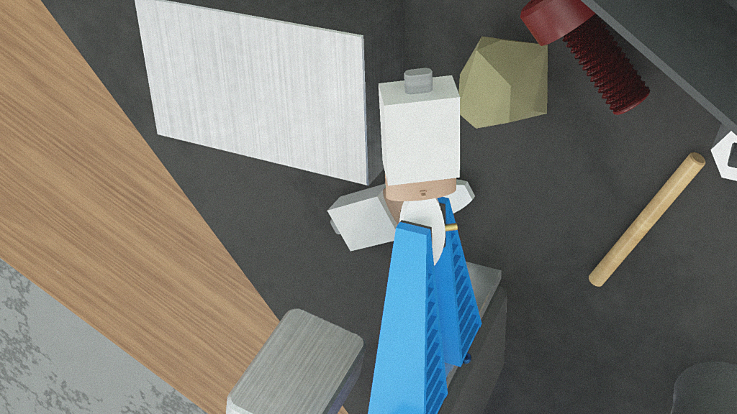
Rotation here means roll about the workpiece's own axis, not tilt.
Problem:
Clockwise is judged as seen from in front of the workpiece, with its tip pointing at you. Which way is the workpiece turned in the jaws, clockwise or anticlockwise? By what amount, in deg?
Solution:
anticlockwise, 31°
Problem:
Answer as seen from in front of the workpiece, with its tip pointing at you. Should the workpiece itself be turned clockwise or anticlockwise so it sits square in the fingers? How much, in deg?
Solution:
clockwise, 31°
